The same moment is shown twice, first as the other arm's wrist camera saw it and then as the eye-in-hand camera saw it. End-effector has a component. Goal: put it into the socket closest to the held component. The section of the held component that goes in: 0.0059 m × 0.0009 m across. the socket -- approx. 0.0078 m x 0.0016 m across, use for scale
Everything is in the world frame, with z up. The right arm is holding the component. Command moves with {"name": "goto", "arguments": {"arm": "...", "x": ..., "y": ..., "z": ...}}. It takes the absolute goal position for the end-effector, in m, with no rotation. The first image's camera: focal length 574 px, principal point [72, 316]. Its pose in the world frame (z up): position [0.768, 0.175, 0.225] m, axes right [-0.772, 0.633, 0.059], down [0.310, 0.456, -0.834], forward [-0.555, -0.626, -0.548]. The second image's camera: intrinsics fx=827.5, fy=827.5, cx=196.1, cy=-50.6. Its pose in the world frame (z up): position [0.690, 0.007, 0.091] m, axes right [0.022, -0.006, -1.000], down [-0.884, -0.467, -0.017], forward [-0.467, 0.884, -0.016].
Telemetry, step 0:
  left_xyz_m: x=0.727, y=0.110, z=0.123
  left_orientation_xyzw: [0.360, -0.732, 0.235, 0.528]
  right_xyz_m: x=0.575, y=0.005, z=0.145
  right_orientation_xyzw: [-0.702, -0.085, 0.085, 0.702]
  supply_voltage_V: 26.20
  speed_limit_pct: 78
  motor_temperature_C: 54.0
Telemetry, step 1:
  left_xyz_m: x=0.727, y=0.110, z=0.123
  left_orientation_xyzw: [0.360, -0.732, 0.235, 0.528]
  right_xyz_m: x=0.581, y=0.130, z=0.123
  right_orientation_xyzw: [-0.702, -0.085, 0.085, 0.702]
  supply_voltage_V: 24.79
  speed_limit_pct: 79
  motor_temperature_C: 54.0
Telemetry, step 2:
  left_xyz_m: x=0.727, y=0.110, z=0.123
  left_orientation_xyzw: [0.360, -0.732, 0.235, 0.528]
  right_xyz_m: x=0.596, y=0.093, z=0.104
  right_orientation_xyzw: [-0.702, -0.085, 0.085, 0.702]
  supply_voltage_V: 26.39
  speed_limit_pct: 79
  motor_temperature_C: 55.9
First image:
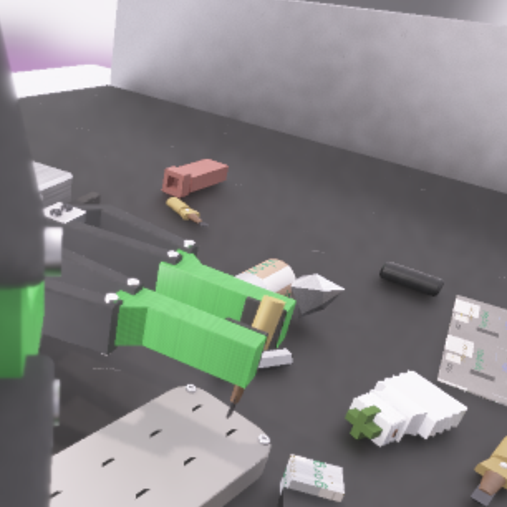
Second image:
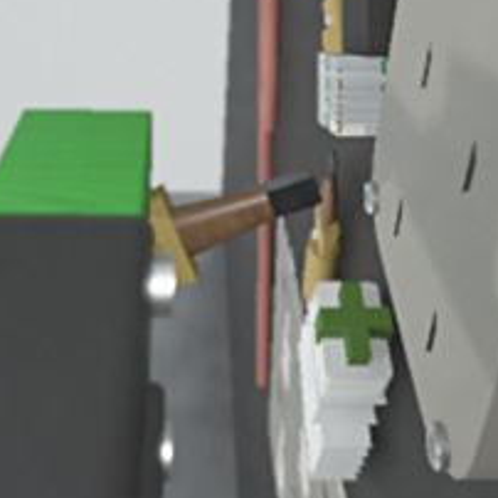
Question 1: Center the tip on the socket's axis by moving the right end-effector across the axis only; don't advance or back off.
{"name": "goto", "arguments": {"arm": "right", "x": 0.590, "y": 0.093, "z": 0.104}}

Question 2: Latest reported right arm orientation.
[-0.702, -0.085, 0.085, 0.702]

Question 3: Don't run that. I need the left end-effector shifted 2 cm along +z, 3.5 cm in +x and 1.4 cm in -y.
{"name": "goto", "arguments": {"arm": "left", "x": 0.762, "y": 0.096, "z": 0.143}}
